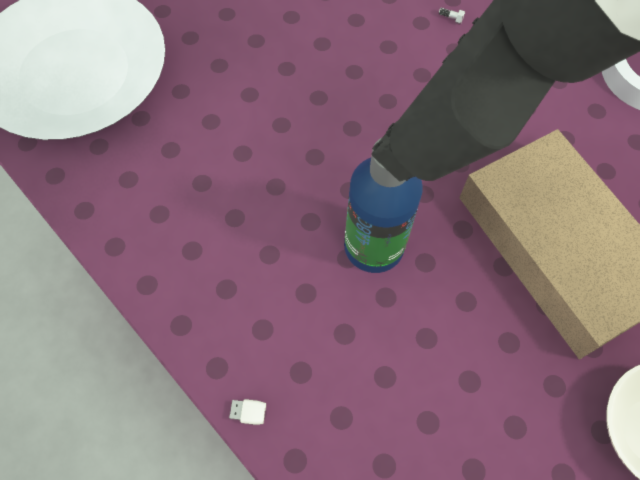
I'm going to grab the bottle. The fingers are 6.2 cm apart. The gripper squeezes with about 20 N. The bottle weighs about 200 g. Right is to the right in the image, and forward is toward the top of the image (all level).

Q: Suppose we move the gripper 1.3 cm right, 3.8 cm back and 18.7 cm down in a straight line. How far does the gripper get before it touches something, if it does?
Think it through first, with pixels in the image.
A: Path of the gripper's tip: [425, 108] to [408, 284]
Height above the table: 21.7 cm to 3.0 cm
Nothing is in the way.
Answer: All the way
